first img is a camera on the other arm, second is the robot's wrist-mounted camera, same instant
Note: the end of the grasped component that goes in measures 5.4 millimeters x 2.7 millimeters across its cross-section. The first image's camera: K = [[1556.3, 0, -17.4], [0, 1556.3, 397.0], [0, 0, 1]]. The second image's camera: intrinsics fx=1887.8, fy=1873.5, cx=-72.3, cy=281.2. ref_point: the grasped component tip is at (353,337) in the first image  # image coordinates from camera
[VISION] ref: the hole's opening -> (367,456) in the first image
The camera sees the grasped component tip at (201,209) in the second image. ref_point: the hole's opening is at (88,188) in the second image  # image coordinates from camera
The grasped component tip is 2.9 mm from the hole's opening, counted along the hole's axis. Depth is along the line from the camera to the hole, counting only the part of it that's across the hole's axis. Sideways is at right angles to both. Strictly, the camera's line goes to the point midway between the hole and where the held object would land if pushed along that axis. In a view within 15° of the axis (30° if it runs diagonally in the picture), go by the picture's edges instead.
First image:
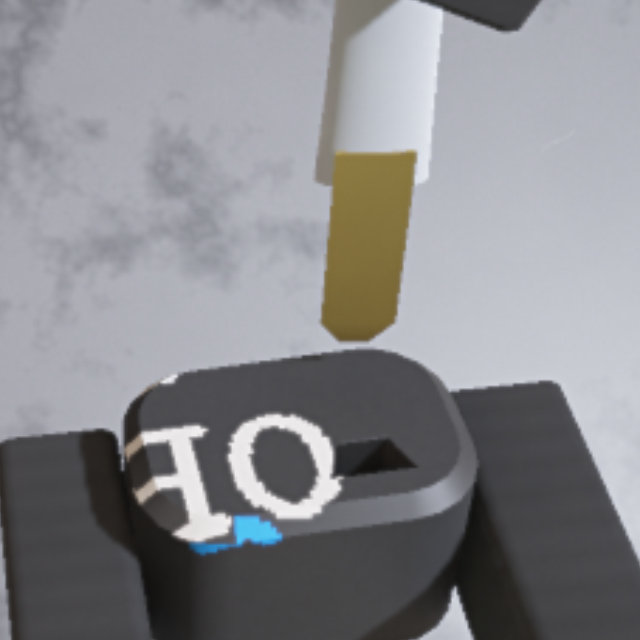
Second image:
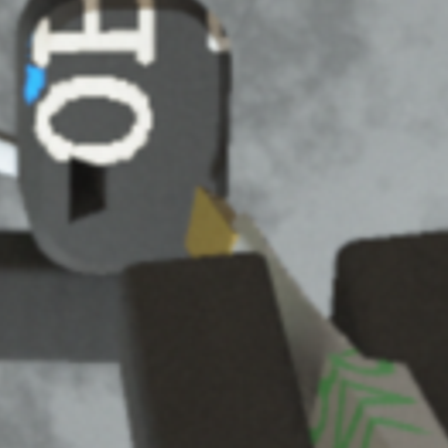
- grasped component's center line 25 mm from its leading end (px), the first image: (384,46)
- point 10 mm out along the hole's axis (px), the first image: (379,356)
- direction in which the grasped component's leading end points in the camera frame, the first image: [0.08, 0.72, 0.69]
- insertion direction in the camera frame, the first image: [0.09, 0.70, 0.70]
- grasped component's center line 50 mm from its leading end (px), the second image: (353,424)
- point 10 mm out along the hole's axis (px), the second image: (101,217)
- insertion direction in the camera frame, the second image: [-0.02, -0.29, 0.96]
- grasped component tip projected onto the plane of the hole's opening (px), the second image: (196,200)
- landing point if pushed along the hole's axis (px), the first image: (350,364)
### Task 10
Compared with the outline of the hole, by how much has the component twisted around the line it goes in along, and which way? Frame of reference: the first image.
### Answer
Clockwise, 10°.
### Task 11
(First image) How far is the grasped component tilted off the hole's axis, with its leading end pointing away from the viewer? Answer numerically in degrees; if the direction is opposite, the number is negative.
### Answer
-1
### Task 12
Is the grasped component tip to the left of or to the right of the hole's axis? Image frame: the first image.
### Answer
left
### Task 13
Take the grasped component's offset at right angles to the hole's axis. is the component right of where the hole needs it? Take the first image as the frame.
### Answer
no
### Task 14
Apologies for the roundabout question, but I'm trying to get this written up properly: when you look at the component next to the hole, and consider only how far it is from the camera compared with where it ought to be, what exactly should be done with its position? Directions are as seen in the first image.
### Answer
Move it closer to the camera
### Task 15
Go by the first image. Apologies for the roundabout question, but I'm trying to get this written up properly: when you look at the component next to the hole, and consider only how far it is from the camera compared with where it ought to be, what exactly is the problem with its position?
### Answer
It's too far from the camera
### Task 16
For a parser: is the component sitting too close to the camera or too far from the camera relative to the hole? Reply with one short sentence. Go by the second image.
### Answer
It is too far from the camera.
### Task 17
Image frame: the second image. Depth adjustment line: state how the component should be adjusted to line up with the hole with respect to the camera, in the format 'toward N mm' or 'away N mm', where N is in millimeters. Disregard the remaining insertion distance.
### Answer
toward 5.6 mm
